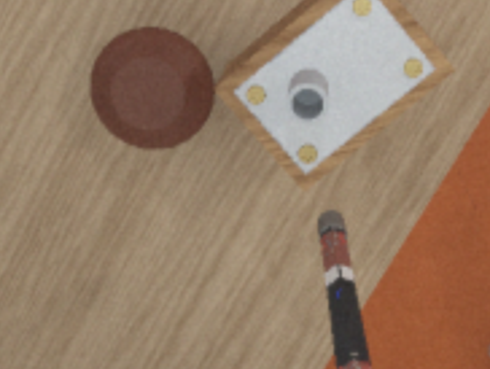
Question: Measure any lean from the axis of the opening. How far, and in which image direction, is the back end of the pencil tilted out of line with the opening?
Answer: 2° to the right
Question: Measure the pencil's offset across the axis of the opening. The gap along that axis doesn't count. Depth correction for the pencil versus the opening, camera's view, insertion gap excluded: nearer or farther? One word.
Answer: nearer
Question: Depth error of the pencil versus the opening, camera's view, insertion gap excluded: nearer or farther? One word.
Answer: farther
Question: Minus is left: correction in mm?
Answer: -7.4 mm
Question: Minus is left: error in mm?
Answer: 7.4 mm
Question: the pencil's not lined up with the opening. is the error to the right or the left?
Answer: to the right
